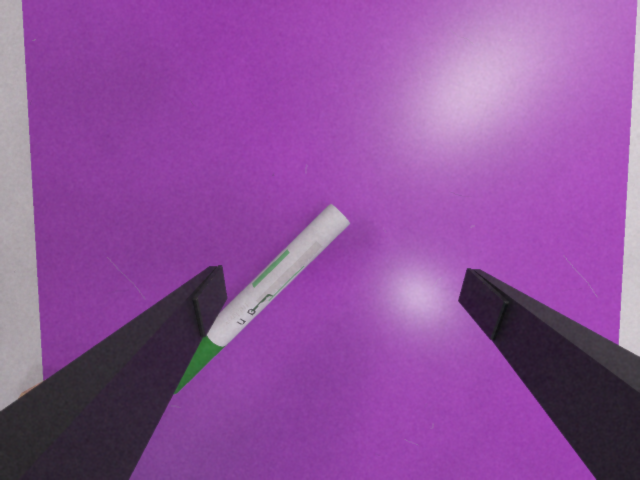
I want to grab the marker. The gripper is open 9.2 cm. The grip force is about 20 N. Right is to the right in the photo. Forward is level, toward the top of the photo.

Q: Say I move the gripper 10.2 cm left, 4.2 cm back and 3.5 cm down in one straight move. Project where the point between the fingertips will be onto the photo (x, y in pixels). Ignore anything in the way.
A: [147, 346]

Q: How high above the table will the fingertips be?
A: 2.0 cm

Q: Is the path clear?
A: Yes

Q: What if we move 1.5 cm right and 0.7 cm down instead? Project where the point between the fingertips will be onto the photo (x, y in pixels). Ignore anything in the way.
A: [379, 279]

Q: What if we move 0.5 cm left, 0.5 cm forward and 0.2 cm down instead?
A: [331, 269]

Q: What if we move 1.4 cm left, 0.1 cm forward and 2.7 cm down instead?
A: [311, 270]

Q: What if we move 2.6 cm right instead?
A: [409, 283]

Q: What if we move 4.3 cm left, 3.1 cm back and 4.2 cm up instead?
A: [172, 458]

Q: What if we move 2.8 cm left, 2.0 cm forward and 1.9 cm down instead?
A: [279, 231]

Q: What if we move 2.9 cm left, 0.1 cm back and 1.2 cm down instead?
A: [274, 280]
